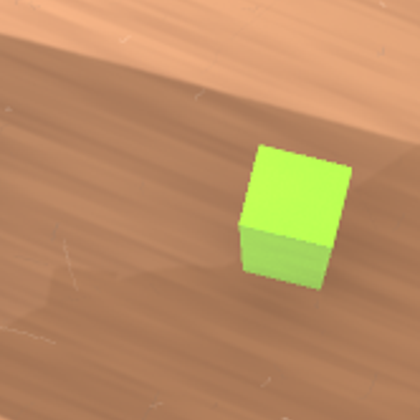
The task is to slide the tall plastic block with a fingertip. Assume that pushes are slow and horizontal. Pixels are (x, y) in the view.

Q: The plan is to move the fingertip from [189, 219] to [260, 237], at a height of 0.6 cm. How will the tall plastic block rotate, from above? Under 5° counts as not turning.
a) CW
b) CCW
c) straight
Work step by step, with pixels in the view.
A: In the view, it goes mostly right.
The center of mass is at [292, 224]. Projected to the push's height, it's at [290, 244].
The push's line passes through the center of mass.
Pushing right, through the center of mass, slides it with almost no turn.
Answer: c
